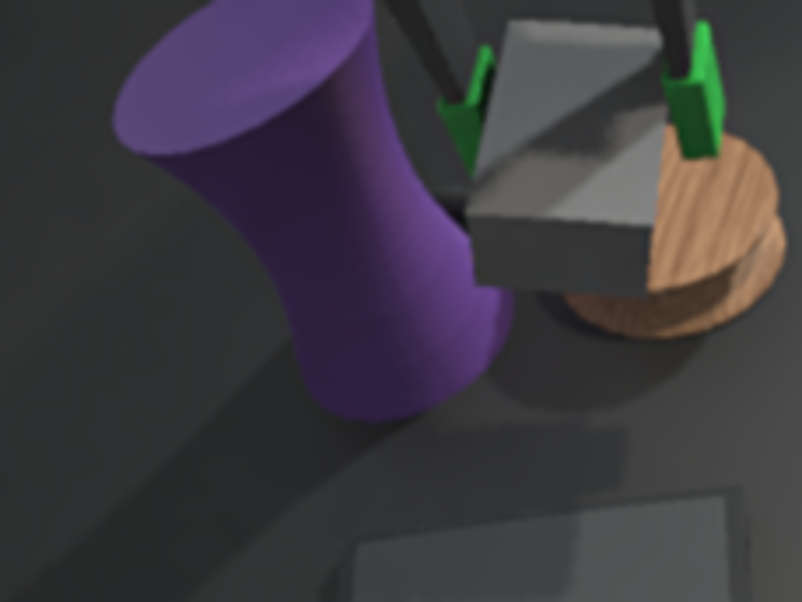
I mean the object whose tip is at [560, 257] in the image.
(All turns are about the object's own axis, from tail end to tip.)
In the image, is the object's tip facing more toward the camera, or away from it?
toward

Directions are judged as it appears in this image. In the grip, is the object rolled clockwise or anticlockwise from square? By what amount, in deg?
14° clockwise

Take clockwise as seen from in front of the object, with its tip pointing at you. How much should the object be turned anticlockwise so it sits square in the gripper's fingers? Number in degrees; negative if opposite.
14

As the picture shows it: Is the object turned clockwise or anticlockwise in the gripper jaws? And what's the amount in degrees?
14° clockwise
